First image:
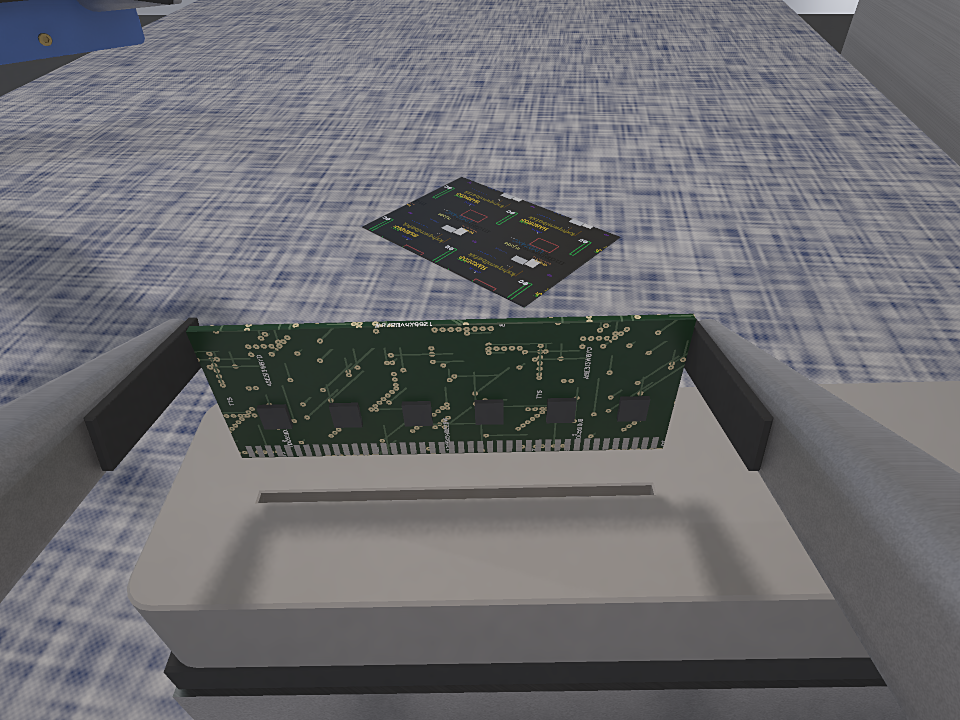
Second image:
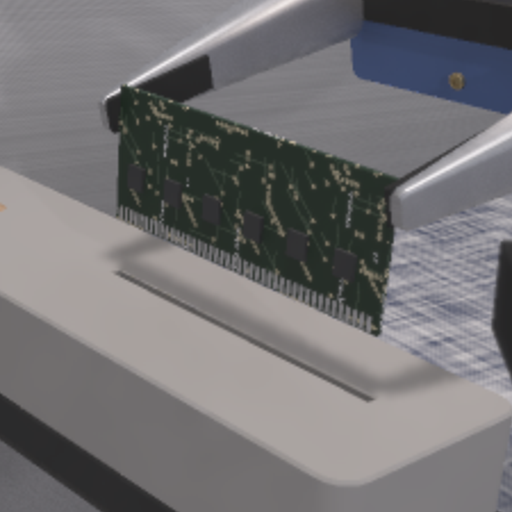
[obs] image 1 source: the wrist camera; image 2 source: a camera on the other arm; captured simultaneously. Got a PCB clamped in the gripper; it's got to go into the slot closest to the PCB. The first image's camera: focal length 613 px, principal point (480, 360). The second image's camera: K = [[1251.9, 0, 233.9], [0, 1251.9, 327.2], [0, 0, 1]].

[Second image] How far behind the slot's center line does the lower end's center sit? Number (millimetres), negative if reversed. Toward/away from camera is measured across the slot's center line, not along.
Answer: 0.0

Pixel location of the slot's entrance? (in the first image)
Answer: (455, 492)

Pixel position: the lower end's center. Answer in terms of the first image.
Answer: (451, 451)

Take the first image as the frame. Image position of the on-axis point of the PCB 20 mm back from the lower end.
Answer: (445, 382)

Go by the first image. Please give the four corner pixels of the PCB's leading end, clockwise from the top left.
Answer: (254, 452), (650, 444), (652, 449), (252, 458)

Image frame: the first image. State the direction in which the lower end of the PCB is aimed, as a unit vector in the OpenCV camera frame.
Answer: [0.03, 0.75, 0.66]

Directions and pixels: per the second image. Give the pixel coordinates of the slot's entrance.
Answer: (231, 328)

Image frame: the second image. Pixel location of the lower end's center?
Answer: (235, 271)

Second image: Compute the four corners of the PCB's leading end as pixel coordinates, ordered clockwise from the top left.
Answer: (121, 220), (126, 219), (373, 332), (368, 333)

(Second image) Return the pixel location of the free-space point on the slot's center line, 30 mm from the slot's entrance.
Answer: (240, 208)

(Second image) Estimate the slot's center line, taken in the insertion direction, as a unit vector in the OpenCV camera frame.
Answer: [-0.07, 0.91, 0.40]

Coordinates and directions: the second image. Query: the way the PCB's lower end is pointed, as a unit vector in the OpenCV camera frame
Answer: [-0.07, 0.91, 0.40]

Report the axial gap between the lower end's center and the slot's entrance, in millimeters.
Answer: 14.6

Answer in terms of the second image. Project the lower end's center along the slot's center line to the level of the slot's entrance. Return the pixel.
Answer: (231, 328)

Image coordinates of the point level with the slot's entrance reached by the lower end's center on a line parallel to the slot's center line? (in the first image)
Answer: (455, 493)
